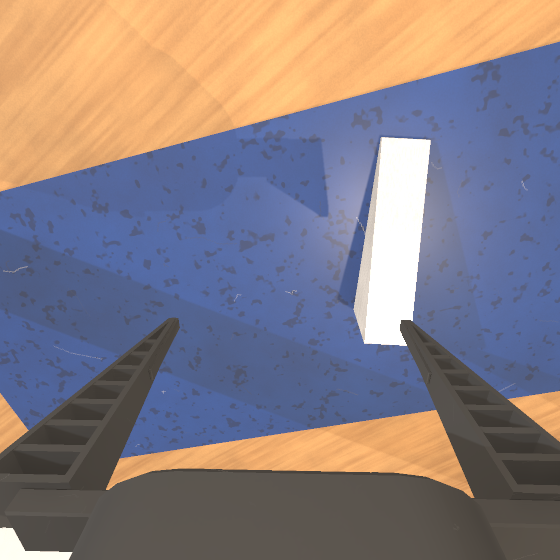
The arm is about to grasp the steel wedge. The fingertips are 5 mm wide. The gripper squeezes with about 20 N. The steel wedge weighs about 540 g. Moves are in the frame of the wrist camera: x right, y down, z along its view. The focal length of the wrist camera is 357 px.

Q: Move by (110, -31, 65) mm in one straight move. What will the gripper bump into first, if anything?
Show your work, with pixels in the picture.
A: Path of the gripper's tip: (288, 323) to (464, 261)
Height above the table: 89 mm to 15 mm
After 118 mm, a finger hits the steel wedge at (370, 271).
Answer: The steel wedge

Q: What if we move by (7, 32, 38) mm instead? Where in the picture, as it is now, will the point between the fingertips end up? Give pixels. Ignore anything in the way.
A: (299, 375)

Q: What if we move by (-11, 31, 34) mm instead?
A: (266, 373)

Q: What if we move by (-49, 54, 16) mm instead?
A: (186, 432)

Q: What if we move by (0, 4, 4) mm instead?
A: (287, 330)

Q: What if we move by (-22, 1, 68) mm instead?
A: (251, 311)

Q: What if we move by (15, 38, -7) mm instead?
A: (325, 416)

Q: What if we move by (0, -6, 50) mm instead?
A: (286, 303)

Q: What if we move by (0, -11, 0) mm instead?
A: (288, 298)
